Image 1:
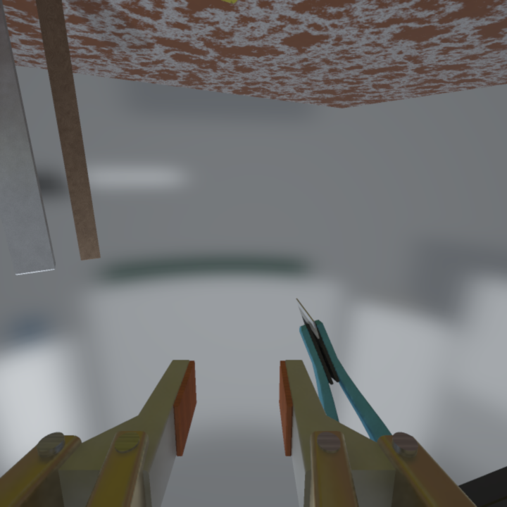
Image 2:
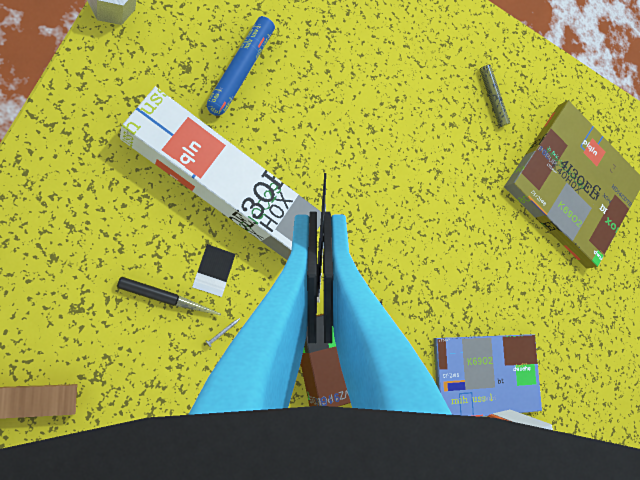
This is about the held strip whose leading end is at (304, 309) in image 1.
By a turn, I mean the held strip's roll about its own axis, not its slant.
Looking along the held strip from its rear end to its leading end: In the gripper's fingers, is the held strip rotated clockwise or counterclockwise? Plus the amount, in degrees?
Clockwise, 4 deg

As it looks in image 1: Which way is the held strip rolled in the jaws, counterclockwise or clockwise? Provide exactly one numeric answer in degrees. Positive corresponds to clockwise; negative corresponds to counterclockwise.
-4

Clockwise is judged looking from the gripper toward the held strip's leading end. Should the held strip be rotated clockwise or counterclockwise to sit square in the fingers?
Counterclockwise
